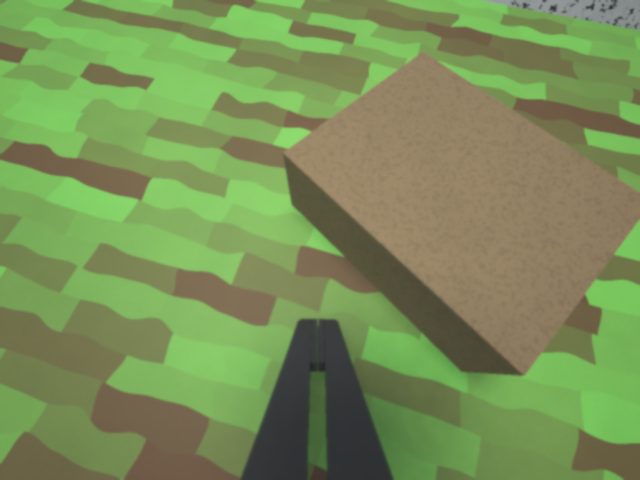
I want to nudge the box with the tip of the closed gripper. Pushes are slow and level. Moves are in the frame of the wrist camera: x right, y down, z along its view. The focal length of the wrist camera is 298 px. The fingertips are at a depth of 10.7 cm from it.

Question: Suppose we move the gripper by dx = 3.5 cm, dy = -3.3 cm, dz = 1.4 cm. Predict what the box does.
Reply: It slides along with almost no turn.
